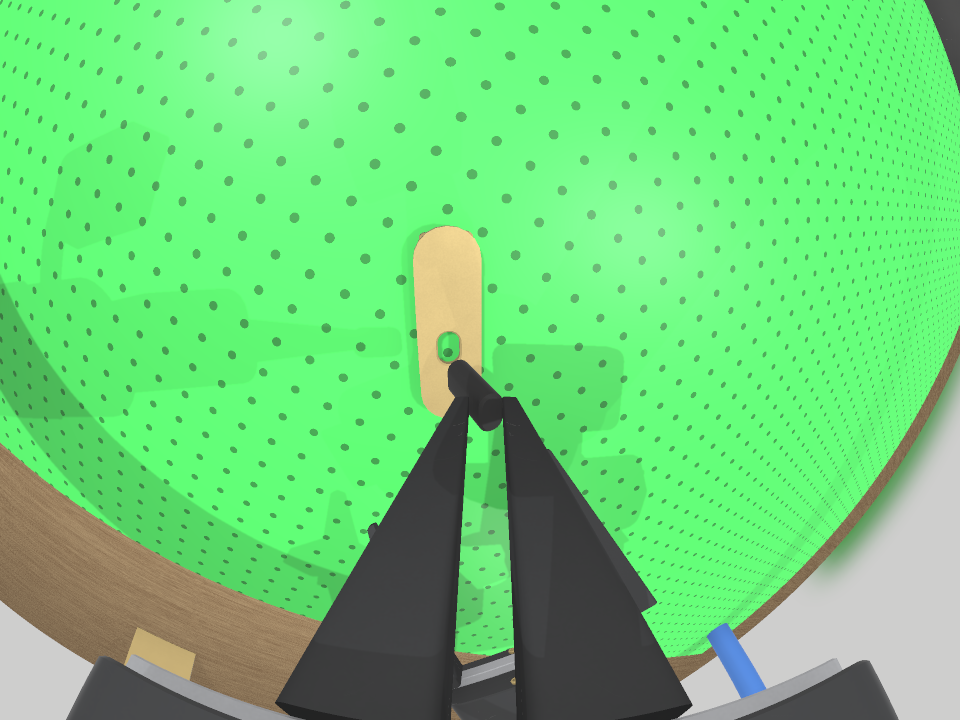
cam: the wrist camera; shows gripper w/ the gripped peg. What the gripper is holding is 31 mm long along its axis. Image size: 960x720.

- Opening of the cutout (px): [449, 348]
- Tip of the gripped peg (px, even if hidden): [457, 375]
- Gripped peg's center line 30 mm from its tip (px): [491, 413]
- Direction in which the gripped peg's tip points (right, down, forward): [-0.42, -0.40, 0.81]
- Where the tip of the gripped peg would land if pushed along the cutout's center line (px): [449, 347]
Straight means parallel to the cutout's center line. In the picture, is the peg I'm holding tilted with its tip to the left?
Yes
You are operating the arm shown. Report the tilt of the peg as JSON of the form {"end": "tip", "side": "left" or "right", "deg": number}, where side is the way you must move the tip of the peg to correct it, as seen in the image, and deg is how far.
{"end": "tip", "side": "right", "deg": 15}
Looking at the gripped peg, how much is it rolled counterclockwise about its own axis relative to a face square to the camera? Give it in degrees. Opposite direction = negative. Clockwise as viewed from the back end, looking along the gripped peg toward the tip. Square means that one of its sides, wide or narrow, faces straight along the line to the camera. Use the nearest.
-35
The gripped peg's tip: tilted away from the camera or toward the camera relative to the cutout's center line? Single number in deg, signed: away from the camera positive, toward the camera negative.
-4
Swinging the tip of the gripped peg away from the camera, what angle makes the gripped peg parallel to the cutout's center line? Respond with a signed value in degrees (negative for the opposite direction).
4
